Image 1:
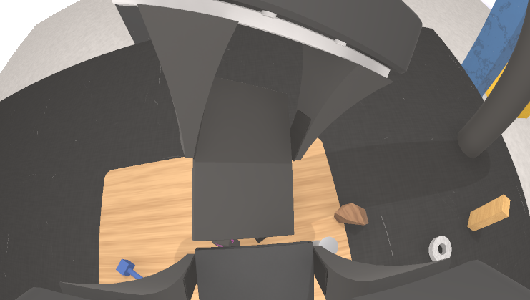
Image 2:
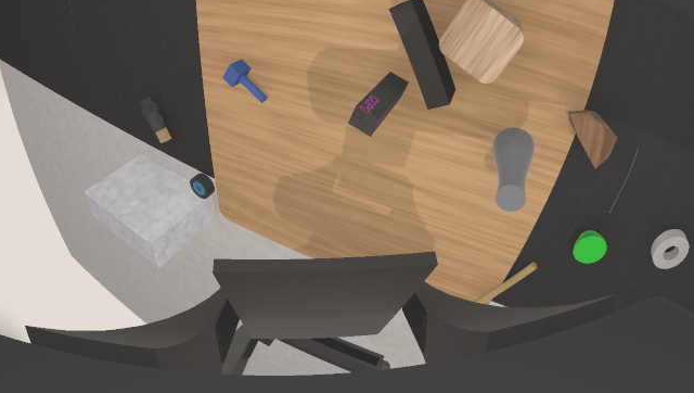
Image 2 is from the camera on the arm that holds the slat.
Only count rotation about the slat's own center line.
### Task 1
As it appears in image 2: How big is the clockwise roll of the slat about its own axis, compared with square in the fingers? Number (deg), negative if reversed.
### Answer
0
